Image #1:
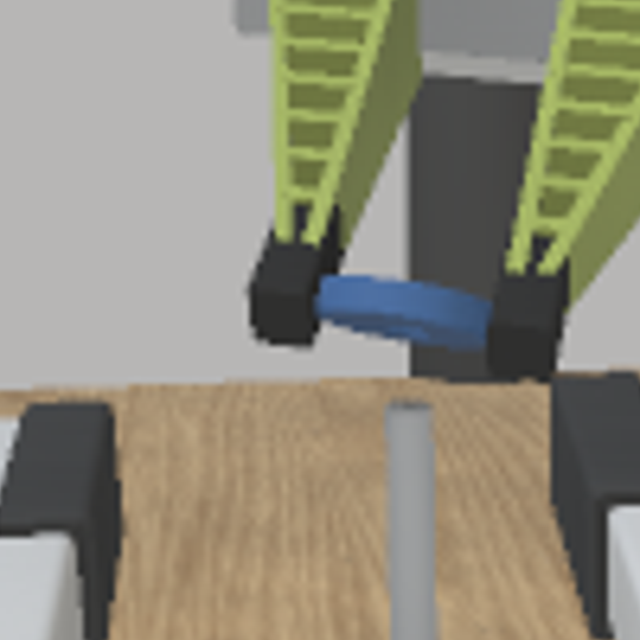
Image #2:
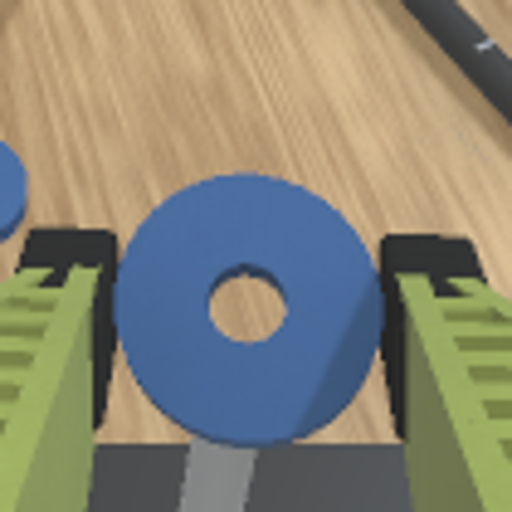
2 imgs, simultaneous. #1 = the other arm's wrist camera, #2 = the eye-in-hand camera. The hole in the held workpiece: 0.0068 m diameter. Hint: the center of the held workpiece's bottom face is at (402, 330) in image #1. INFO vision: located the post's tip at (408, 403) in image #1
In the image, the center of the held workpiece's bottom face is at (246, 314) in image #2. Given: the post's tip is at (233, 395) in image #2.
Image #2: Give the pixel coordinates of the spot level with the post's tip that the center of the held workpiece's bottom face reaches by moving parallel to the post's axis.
(235, 373)
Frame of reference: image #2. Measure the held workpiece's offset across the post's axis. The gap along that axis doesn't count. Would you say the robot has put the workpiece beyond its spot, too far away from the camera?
Yes
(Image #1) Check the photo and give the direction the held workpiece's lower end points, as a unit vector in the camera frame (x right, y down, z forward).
[-0.17, 0.95, -0.27]
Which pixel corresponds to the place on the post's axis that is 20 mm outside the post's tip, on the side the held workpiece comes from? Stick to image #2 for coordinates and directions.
(257, 275)
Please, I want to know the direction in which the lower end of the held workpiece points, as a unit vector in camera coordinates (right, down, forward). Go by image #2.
[0.13, 0.45, 0.89]
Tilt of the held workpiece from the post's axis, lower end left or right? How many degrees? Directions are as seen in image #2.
2° right
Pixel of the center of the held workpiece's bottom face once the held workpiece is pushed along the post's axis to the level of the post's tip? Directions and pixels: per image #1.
(404, 407)
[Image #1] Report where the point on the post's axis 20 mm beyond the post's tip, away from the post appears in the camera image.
(405, 253)
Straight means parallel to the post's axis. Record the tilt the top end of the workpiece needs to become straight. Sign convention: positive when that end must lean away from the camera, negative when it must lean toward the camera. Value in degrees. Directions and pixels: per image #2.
21°
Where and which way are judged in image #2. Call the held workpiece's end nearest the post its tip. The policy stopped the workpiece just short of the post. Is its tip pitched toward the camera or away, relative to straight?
Its tip is pitched away from the camera.
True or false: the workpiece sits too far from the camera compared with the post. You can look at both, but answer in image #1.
False
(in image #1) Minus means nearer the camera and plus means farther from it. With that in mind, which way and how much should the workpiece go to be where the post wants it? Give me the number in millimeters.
+2.3 mm
